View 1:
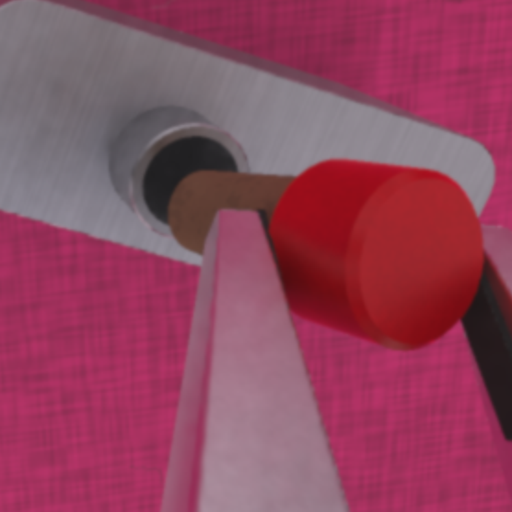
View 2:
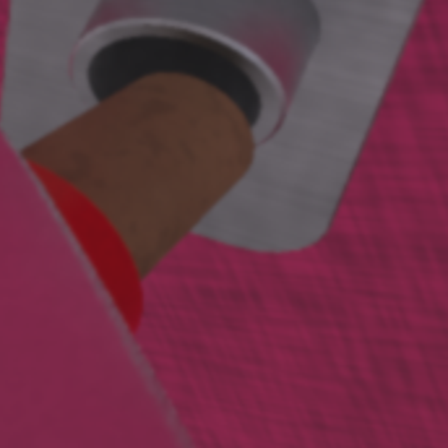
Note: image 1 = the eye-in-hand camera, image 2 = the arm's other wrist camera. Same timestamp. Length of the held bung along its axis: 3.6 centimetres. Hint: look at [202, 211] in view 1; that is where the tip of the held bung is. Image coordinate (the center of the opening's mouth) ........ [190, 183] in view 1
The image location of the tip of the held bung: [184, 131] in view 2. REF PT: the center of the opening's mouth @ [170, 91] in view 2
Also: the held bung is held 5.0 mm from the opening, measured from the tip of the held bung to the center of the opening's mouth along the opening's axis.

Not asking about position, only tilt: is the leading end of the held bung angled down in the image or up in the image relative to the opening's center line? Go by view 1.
down
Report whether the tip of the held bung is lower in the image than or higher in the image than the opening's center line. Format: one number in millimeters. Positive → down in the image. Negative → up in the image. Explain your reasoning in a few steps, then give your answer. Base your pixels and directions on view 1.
Leading end at [202, 211], opening at [190, 183]
Gap along the axis ≈ 5.0 mm
Pushed straight in, it lands at [189, 199]
Its miss has a component of 16.8 px down in the image
Scale that way ≈ 6.27 px/mm
Offset = 16.8 / 6.27 = 2.7 mm
=> 2.7
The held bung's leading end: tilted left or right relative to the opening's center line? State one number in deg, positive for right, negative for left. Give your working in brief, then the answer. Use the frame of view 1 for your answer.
Leading end at [202, 211]
30 mm back along its center line: [375, 250]
If it were straight, that would be at [304, 304]
The difference has a component of 73.1 px right
At about 8.4 px/mm, that's 73.1 / 8.4 = 8.7 mm
Its tail end leans asin(8.7 / 30) = 17° that way, so its leading end points left
=> -17
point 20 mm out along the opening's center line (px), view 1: [248, 233]
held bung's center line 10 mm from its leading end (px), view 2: [120, 181]
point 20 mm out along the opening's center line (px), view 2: [96, 247]
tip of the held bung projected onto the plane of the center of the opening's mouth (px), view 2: [202, 93]
